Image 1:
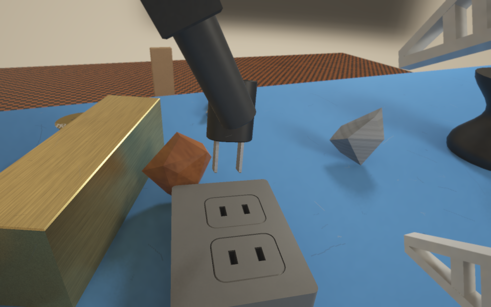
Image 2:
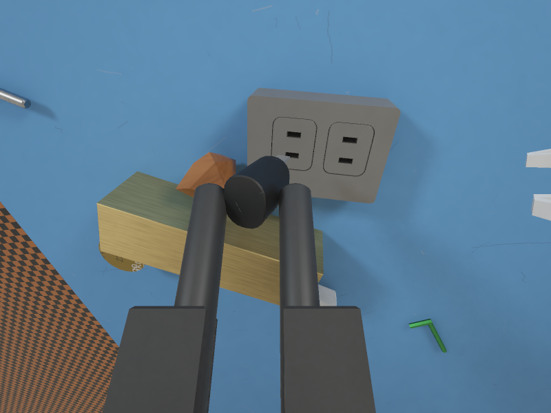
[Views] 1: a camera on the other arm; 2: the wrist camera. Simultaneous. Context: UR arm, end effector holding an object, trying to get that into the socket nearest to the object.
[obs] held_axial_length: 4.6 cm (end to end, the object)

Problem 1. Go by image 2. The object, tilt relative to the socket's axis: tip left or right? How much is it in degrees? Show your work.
Tip at (283, 168)
30 mm back along its center line: (260, 188)
If it were straight, that would be at (277, 196)
The difference has a component of 17.6 px left
At about 2.27 px/mm, that's 17.6 / 2.27 = 7.8 mm
Its rear end leans asin(7.8 / 30) = 15° that way, so its tip points right
Answer: right, 15°
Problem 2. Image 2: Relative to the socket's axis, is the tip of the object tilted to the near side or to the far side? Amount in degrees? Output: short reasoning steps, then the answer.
Tip at (283, 168)
30 mm back along its center line: (260, 188)
If it were straight, that would be at (277, 196)
The difference has a component of 3.2 px to the near side
At about 1.96 px/mm, that's 3.2 / 1.96 = 1.6 mm
Its rear end leans asin(1.6 / 30) = 3° that way, so its tip points to the far side
Answer: far side, 3°
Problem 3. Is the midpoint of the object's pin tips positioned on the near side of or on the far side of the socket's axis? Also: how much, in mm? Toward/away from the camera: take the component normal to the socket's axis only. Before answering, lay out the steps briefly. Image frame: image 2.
Image 2: tip at (283, 168), socket at (292, 145)
Image 1: tip at (226, 171), socket at (234, 210)
Let g be the gap along the axis, d the offset away from image 2's camera, and s the offset to the right in image 2
s ≈ -2.1 mm
In image 2 it looks 12.7 mm out along the axis: 0.34 g + 0.94 d + 0.02 s = 12.7
In image 1 it looks 19.5 mm out along the axis: 0.77 g - 0.05 d - 0.64 s = 19.5
Solving: g = 23.9 mm, d = 4.9 mm
Answer: far side, 4.9 mm
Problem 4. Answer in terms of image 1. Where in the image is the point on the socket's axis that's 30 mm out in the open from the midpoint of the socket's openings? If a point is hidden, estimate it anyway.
(236, 163)
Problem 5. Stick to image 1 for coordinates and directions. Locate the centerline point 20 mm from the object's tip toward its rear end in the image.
(229, 133)
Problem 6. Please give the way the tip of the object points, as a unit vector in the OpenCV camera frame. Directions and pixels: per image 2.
[0.36, -0.41, 0.84]
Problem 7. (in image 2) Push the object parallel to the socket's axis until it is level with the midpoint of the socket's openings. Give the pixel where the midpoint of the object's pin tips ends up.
(287, 151)
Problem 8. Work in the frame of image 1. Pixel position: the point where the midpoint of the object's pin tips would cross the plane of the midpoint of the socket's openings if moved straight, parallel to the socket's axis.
(225, 207)
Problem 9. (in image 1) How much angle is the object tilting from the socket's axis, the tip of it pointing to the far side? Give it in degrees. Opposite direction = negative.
-15
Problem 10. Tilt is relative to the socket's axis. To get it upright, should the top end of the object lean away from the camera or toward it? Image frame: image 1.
toward
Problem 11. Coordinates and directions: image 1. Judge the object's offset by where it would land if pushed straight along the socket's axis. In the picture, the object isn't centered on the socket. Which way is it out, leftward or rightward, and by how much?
Leftward, 4.9 mm
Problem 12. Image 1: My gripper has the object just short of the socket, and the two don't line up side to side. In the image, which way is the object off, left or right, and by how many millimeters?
Left, 4.9 mm
